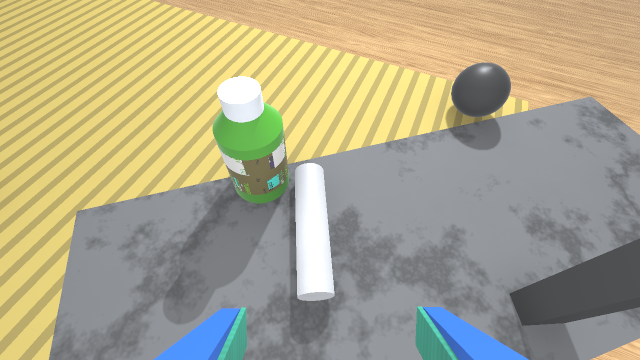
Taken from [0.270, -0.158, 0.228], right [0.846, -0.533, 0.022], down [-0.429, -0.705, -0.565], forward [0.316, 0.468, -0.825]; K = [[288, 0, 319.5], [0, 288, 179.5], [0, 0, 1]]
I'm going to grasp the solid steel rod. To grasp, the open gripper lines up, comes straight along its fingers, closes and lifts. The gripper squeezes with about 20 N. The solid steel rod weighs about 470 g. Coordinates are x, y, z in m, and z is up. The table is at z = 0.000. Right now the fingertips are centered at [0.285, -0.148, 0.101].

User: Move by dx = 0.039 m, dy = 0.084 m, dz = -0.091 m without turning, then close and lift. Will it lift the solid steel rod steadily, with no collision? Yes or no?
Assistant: Yes

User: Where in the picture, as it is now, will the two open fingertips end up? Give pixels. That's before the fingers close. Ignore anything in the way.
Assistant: [268, 219] and [348, 219]

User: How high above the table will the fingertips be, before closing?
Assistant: 0.011 m

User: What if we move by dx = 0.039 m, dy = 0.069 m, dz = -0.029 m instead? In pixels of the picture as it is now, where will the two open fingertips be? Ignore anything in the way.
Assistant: [267, 193] and [372, 194]

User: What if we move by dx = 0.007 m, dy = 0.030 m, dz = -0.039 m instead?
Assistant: [248, 279] and [367, 278]

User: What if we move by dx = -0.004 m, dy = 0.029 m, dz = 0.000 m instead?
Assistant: [210, 270] and [363, 269]

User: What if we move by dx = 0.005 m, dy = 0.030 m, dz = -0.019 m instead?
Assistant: [239, 269] and [371, 268]

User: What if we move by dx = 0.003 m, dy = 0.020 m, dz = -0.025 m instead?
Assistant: [245, 293] and [378, 292]

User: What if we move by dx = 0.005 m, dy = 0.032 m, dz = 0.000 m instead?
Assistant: [228, 253] and [376, 253]
